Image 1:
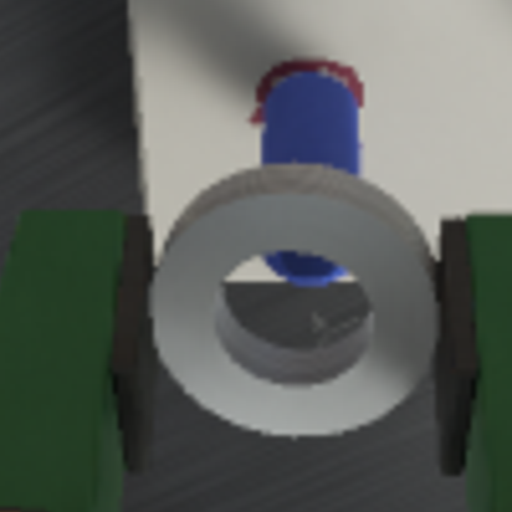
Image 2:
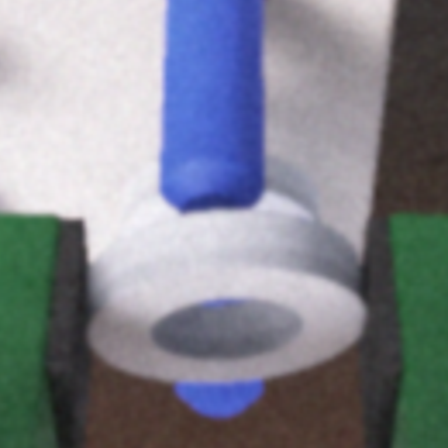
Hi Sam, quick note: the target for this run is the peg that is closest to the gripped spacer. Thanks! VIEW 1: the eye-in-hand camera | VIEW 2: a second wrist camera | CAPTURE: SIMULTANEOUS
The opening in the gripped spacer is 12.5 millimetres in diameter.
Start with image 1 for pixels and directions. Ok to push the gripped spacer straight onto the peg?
No. Swing the gripped spacer's rear end 4 degrees to the right and 4 degrees further from the camera, pivoting on its leading end. Then slide it straight on.
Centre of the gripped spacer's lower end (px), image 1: [298, 285]
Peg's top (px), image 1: [310, 255]
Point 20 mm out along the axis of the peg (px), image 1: [311, 413]
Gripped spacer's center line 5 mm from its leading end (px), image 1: [293, 319]
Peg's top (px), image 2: [211, 209]
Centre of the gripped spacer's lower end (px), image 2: [223, 272]
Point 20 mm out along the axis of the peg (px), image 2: [208, 428]
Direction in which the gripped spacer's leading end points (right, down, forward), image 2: [-0.06, -0.88, 0.47]
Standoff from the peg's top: 0.0055 m
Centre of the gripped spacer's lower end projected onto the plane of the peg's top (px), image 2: [223, 215]
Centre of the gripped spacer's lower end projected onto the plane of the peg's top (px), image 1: [298, 245]

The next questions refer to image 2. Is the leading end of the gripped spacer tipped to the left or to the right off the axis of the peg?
Left

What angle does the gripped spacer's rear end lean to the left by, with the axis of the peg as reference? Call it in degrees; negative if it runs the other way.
-4
